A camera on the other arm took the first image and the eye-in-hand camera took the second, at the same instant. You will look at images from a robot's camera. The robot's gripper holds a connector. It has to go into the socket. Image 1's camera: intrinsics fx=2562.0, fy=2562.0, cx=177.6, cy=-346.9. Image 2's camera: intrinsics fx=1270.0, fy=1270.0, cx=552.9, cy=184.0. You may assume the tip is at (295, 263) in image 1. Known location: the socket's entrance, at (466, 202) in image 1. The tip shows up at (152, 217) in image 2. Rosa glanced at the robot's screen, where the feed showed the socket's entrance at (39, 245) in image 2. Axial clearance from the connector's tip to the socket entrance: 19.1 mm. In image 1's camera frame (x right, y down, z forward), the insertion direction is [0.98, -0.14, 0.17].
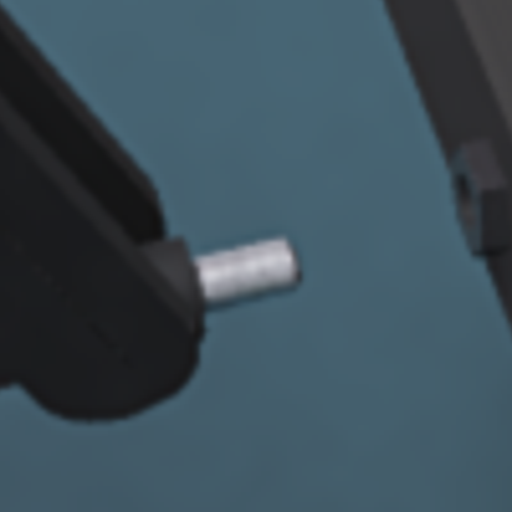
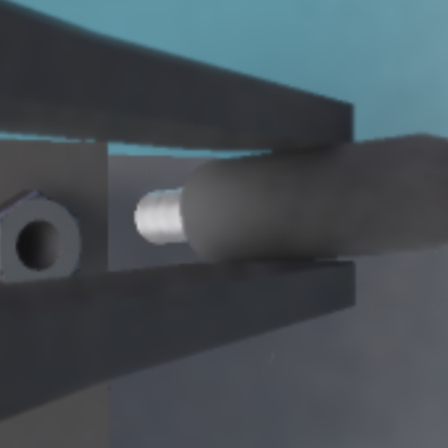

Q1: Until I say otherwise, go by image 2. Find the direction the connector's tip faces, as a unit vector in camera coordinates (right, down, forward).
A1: [-0.82, 0.07, 0.57]

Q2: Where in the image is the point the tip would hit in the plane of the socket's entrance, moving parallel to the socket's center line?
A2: (46, 218)

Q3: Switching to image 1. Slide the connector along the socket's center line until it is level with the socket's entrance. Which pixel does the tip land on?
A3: (475, 231)

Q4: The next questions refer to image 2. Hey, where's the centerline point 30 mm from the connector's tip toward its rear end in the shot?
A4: (359, 198)

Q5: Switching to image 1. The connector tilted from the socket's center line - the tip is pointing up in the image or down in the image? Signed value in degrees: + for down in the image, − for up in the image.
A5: -3

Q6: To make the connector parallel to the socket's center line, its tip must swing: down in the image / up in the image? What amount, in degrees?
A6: down, 3°

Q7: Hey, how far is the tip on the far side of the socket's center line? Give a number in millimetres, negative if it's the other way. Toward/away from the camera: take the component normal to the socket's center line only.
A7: -1.1

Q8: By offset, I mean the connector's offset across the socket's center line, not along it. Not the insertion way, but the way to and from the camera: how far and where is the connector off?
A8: 1.1 mm too close to the camera

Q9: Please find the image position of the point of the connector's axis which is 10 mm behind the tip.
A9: (200, 286)

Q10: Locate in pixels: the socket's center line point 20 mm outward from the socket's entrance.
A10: (279, 235)

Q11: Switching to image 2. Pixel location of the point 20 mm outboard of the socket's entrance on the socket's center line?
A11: (150, 247)

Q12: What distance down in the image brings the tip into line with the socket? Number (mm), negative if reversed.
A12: +3.1
